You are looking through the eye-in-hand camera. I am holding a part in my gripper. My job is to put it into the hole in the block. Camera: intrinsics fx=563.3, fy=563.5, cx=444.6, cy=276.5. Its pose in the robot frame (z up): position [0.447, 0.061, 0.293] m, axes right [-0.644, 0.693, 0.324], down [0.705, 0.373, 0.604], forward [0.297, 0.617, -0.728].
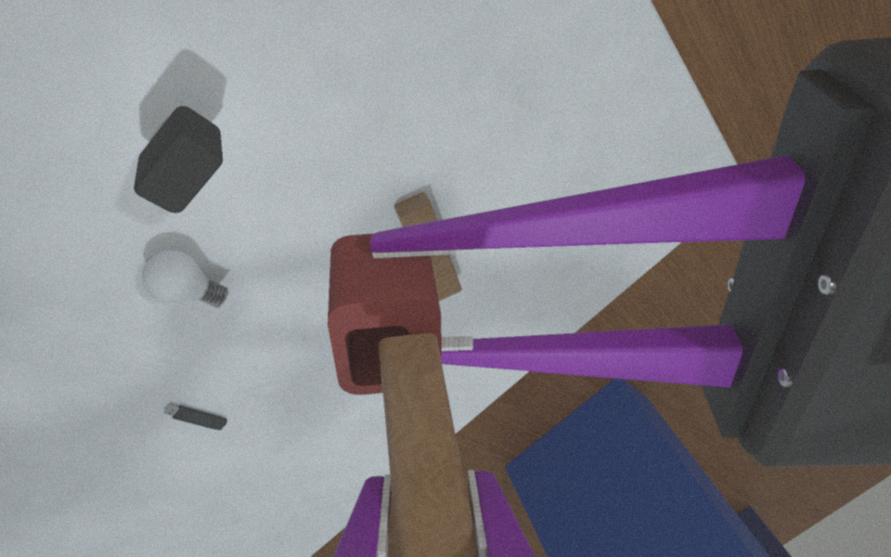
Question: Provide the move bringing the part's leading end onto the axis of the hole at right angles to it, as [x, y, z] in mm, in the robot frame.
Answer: [5.6, -5.5, -1.6]
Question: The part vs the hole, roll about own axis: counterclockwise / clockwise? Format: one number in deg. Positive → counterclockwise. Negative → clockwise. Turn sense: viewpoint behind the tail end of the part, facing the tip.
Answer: 0
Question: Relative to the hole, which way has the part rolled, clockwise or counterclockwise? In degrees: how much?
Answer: 0°
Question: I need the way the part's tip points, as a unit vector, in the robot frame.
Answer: [-0.14, 0.11, -0.98]
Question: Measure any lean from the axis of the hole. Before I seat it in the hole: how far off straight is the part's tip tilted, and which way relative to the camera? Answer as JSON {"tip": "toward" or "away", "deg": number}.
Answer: {"tip": "toward", "deg": 2}
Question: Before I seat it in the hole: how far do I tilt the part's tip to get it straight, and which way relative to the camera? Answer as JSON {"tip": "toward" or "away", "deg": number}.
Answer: {"tip": "away", "deg": 2}
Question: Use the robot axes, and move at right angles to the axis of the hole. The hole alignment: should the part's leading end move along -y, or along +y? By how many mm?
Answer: -y, 5.5 mm
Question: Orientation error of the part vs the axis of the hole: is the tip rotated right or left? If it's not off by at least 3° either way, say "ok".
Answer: ok
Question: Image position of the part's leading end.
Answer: (409, 361)
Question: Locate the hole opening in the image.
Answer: (379, 357)
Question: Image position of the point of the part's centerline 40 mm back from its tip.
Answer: (428, 500)
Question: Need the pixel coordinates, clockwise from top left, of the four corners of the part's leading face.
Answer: (377, 338), (436, 331), (437, 382), (383, 389)
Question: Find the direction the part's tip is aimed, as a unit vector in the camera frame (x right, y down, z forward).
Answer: [-0.15, -0.65, 0.74]
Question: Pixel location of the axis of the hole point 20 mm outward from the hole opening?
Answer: (382, 416)
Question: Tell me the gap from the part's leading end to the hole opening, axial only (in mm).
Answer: 3.0 mm
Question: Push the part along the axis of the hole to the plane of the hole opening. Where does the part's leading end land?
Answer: (408, 353)
